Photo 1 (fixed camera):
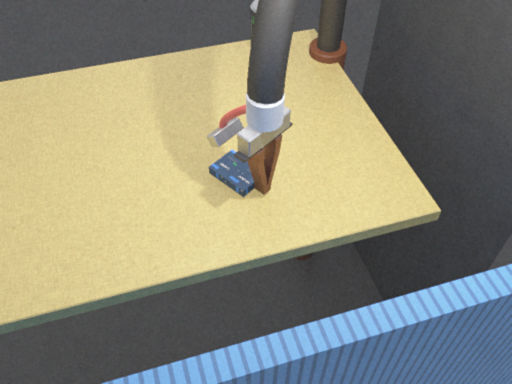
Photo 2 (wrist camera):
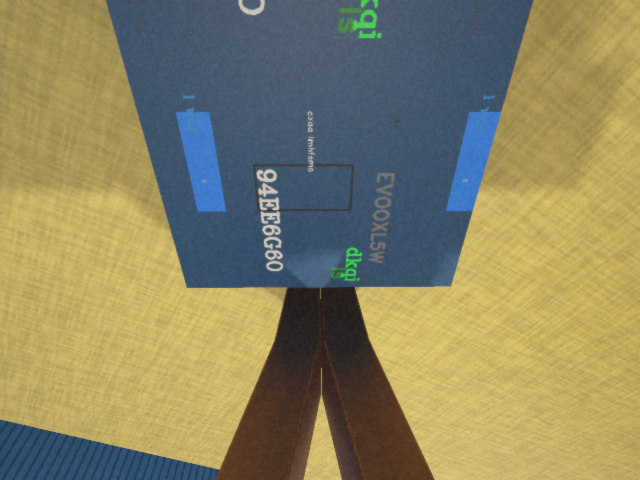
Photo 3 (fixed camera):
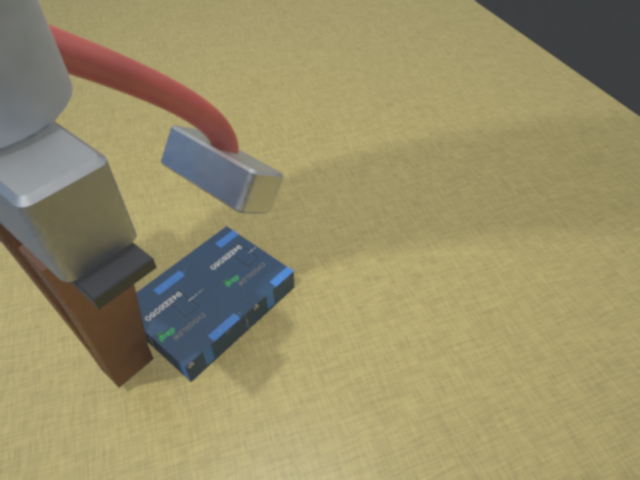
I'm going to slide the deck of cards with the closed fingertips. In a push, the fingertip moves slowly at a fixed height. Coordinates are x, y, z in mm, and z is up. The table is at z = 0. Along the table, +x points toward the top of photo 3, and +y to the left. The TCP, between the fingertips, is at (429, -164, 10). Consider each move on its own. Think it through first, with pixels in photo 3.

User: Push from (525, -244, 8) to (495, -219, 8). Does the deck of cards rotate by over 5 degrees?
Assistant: Center of mass: (210, 296)
Path: (276, 242) to (236, 276)
The line of the push goes through the center of mass.
That leaves almost no lever to turn it.
Answer: No

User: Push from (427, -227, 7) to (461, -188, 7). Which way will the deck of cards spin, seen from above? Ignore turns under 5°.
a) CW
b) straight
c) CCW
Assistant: Center of mass: (210, 296)
Path: (237, 369) to (180, 320)
Looking along the push, its line passes 24 mm left of the center of mass.
Pushing on the left turns it clockwise.
Answer: a

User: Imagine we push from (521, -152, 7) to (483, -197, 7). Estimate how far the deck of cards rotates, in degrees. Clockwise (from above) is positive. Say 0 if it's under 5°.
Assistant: Center of mass: (210, 296)
Path: (145, 248) to (200, 291)
Looking along the push, its line passes 1 mm right of the center of mass.
That leaves almost no lever to turn it.
Answer: 0

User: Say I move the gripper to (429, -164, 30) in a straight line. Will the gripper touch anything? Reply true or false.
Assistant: Path of the gripper's tip: (127, 363) to (116, 345)
Height above the table: 10 mm to 30 mm
Nothing is in the way.
Answer: false
